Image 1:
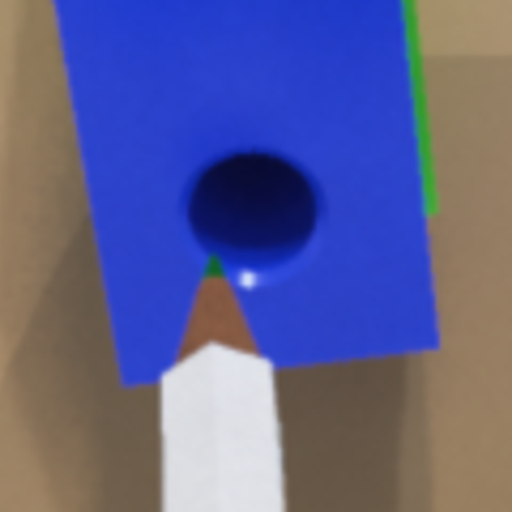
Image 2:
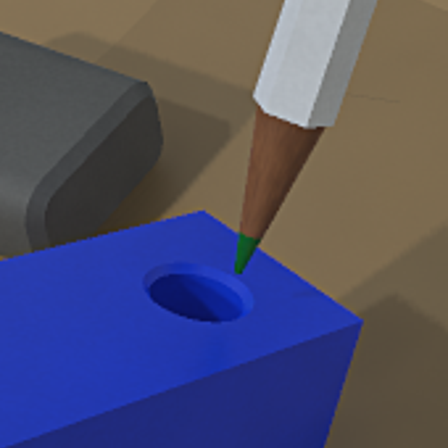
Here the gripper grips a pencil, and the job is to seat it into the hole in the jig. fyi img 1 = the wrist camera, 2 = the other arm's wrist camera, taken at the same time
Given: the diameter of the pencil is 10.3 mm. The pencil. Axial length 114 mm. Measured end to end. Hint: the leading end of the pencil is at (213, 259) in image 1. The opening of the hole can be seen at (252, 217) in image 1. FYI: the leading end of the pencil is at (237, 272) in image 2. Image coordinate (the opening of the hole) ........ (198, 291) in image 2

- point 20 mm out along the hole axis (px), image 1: (251, 310)
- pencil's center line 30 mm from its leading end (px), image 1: (223, 450)
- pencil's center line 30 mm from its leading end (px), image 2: (313, 50)
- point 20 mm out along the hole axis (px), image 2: (236, 151)
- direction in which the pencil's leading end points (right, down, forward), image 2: [-0.35, 0.90, 0.25]
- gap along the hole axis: 0.005 m
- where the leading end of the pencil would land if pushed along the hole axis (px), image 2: (229, 303)
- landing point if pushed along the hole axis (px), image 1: (214, 239)
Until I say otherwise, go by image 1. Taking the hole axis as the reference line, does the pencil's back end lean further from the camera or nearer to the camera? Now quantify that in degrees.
further, 7 deg
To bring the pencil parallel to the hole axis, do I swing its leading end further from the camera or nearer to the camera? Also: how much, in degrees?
further, 7 deg
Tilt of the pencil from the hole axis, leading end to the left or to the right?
left
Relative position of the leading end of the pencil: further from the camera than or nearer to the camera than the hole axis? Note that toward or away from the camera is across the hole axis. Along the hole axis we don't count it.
further
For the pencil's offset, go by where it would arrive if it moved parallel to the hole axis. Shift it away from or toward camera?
Toward
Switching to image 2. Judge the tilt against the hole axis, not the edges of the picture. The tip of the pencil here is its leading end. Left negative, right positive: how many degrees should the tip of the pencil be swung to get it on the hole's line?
3°
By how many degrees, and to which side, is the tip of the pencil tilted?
3° to the left
